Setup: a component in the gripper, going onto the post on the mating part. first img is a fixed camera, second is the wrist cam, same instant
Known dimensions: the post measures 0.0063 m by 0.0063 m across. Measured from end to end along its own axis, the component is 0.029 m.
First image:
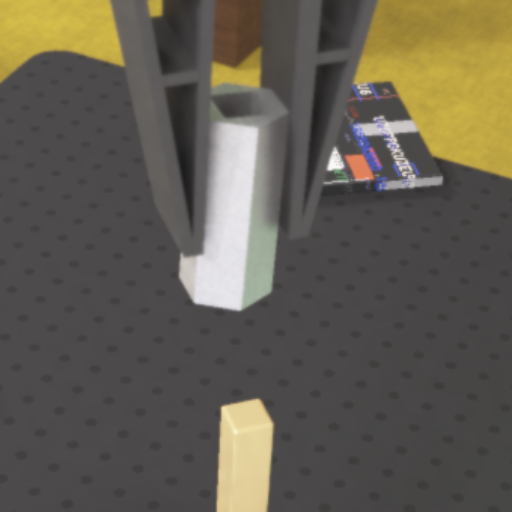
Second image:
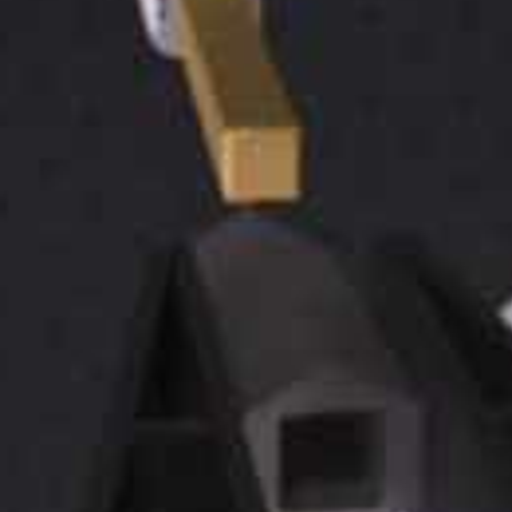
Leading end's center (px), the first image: (224, 286)
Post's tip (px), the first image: (247, 414)
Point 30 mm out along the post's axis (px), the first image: (257, 255)
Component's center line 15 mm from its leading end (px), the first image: (232, 194)
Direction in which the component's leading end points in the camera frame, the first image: [-0.08, 0.84, 0.54]
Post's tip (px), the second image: (263, 165)
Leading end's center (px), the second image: (247, 291)
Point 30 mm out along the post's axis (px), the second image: (317, 321)
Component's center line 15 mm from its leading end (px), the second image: (287, 372)
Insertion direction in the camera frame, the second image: [0.00, -0.35, 0.94]
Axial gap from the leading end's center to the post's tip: 25.2 mm
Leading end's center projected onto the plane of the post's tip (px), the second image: (209, 164)
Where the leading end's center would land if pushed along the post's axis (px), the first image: (218, 418)
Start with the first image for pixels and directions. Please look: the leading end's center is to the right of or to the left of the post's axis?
Left
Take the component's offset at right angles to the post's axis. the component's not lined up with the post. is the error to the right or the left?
to the left
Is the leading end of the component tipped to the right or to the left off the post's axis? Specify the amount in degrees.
2 degrees left
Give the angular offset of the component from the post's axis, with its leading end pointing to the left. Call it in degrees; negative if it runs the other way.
2
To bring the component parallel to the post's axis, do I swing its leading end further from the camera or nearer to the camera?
Further
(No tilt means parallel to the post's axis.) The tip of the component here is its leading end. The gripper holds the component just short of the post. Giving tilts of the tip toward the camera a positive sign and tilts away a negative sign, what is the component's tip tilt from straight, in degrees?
+4°
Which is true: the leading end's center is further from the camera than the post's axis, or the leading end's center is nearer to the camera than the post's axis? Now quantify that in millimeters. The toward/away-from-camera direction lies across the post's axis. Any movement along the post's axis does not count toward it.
1.3 mm nearer
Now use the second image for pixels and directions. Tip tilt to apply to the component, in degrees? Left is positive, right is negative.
-4°
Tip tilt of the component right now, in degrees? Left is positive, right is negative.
+4°
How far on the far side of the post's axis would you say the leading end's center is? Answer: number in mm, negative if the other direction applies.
-1.6
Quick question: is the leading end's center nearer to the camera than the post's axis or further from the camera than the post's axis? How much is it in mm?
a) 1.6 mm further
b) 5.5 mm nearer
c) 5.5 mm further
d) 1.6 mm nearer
d
